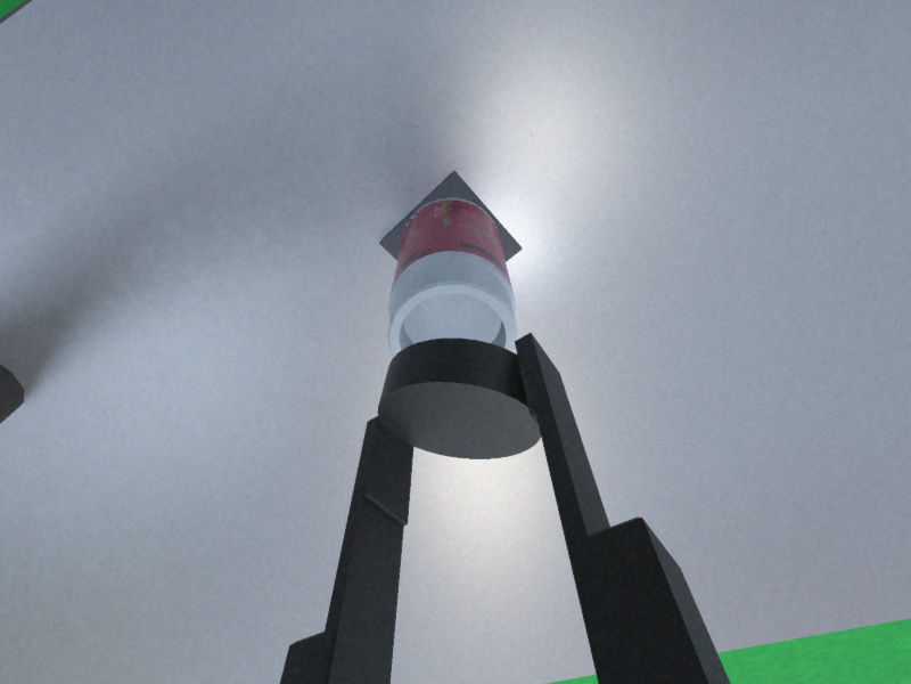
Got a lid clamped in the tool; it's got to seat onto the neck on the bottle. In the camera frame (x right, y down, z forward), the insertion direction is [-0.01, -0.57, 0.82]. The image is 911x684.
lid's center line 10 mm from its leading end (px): (461, 409)
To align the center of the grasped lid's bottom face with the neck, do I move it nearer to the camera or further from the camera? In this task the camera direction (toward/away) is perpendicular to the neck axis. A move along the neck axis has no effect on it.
nearer
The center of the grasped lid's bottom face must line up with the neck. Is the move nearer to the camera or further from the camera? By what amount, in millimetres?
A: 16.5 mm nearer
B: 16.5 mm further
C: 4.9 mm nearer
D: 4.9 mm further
C
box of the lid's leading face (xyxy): [388, 337, 542, 420]
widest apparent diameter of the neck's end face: 125 px
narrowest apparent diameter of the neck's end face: 103 px
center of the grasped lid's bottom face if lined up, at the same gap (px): (453, 374)
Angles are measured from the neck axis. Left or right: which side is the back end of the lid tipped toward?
Left
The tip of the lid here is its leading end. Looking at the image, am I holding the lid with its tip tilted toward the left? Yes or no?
No
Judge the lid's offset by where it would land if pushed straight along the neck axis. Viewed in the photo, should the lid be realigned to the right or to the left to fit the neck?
Left
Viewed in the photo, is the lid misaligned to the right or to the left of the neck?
Right
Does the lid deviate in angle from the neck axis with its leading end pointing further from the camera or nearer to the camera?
nearer
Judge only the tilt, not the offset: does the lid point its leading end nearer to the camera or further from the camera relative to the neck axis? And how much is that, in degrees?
nearer, 18°
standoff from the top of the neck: 21.4 mm
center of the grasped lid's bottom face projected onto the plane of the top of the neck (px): (462, 350)
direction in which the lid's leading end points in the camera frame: [0.13, -0.80, 0.59]
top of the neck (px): (452, 340)
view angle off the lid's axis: 59°
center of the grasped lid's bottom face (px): (464, 384)
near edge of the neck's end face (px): (450, 284)
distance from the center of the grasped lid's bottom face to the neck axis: 6.3 mm
